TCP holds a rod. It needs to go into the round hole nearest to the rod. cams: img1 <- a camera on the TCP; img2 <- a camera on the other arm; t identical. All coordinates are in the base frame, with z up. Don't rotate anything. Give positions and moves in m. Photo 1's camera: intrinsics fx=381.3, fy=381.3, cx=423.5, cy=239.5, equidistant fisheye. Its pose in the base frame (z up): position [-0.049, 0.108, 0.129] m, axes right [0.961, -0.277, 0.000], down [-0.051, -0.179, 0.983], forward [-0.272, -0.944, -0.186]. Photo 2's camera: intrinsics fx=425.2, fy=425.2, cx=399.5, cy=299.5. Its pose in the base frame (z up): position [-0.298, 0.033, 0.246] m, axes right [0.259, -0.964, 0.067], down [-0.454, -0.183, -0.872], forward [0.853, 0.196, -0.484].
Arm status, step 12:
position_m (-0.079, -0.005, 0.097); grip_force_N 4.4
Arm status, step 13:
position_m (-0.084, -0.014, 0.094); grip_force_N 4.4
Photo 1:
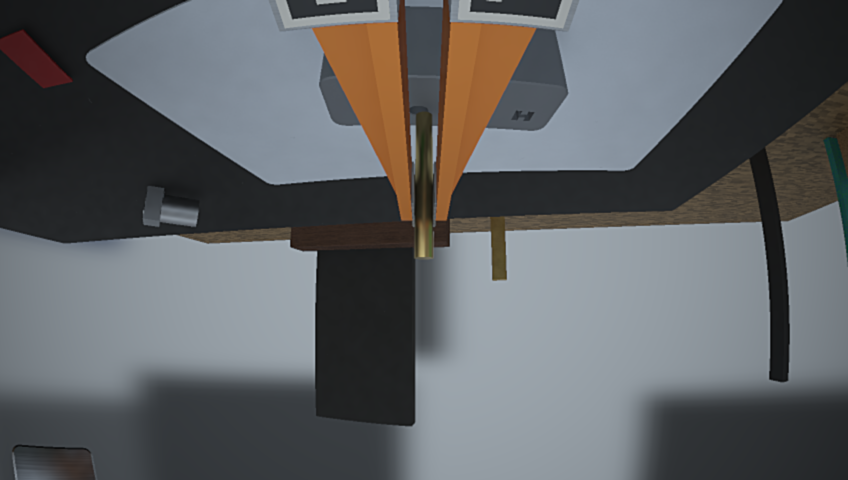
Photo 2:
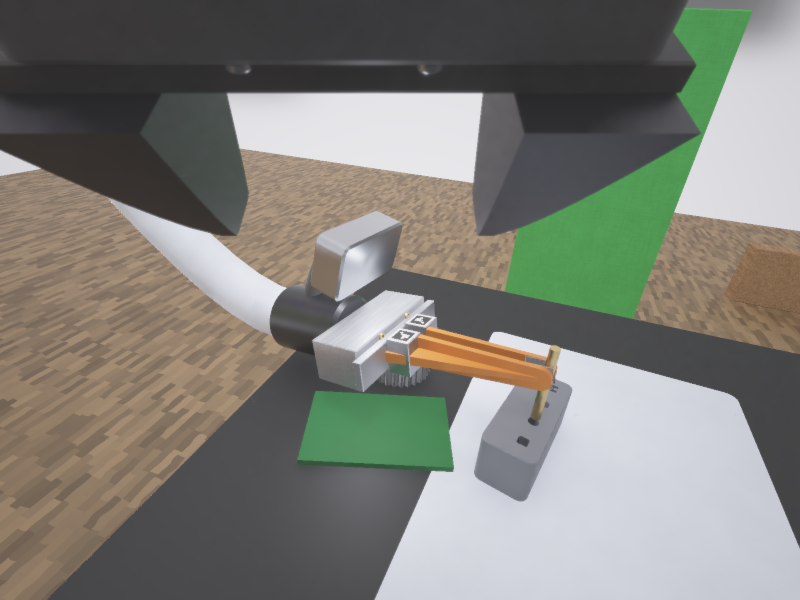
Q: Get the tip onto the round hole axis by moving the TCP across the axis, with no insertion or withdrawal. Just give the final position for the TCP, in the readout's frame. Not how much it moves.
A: (-0.086, -0.013, 0.094)

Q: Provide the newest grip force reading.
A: 4.4 N
